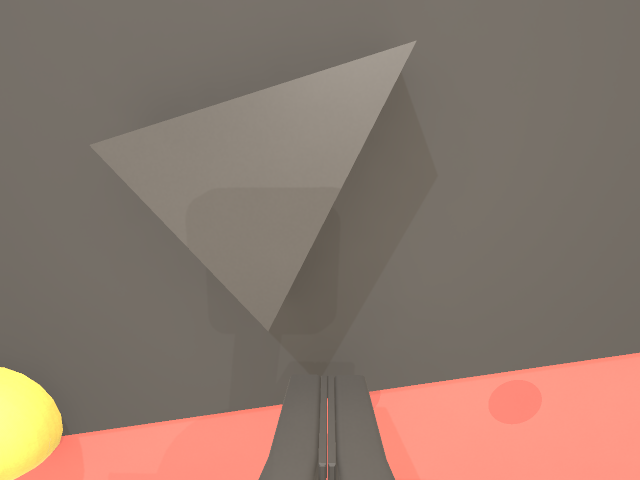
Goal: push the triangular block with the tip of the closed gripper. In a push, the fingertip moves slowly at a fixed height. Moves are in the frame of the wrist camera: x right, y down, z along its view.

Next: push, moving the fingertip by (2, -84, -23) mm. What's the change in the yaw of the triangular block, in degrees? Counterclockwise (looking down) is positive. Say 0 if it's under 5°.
17
